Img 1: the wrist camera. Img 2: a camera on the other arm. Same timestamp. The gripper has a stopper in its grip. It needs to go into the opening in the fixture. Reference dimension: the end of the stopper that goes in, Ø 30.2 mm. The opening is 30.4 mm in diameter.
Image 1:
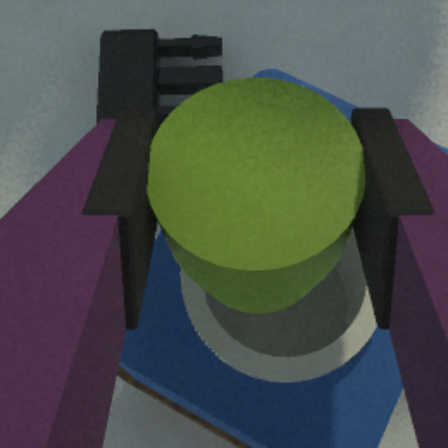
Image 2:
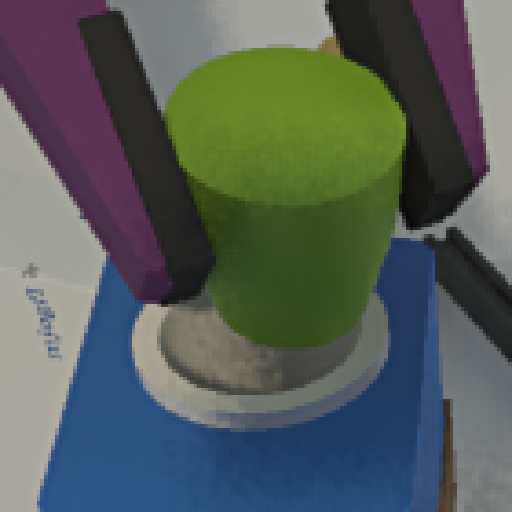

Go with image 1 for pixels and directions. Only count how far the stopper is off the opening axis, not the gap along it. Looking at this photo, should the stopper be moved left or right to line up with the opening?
It should be moved right.
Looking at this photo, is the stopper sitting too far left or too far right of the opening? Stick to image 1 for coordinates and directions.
It's sitting too far left.
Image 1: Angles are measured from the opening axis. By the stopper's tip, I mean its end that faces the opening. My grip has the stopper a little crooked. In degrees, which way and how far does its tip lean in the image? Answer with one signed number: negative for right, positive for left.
-2°
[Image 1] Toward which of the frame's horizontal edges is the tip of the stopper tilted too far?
Toward the bottom edge
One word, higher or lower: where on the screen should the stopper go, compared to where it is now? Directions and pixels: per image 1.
lower
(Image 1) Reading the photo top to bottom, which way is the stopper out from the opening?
Toward the top
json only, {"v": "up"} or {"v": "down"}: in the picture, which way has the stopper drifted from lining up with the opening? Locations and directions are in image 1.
{"v": "up"}
